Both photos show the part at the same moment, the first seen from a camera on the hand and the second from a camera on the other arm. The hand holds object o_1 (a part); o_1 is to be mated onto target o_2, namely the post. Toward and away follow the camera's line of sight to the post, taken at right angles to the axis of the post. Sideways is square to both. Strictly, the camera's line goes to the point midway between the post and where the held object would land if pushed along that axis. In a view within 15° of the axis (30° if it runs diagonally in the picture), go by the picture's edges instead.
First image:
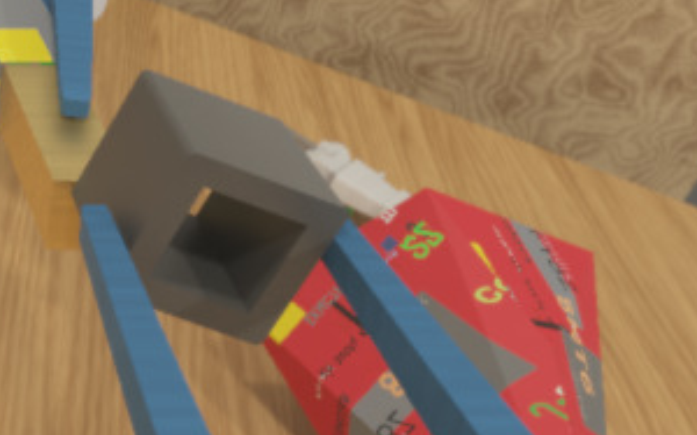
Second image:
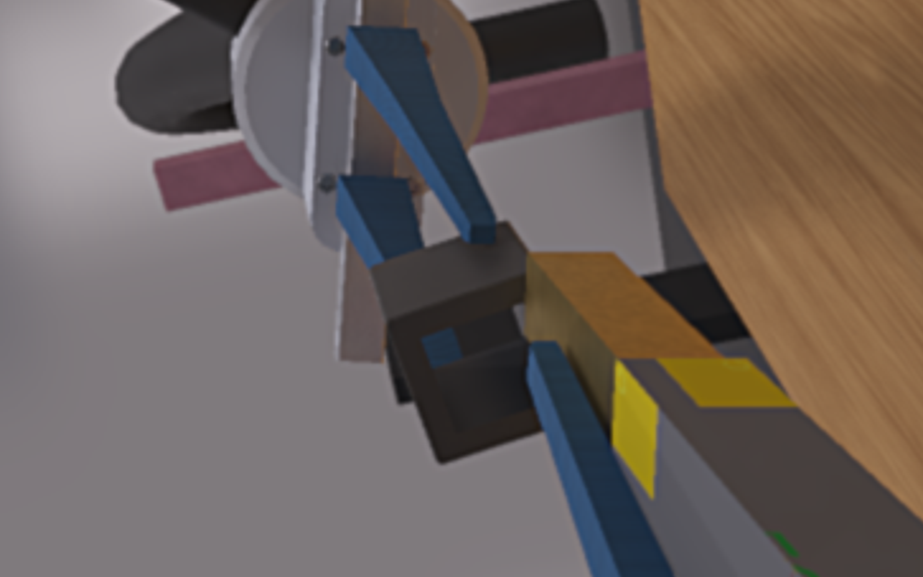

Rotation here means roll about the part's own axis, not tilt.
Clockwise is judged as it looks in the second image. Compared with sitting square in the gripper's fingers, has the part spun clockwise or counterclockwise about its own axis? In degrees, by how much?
Counterclockwise, 23°
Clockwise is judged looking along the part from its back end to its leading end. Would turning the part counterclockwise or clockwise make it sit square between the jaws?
Counterclockwise
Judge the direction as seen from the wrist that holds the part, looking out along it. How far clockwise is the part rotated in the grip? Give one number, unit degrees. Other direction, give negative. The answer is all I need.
23
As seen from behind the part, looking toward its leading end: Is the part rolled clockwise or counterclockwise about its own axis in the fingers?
Clockwise
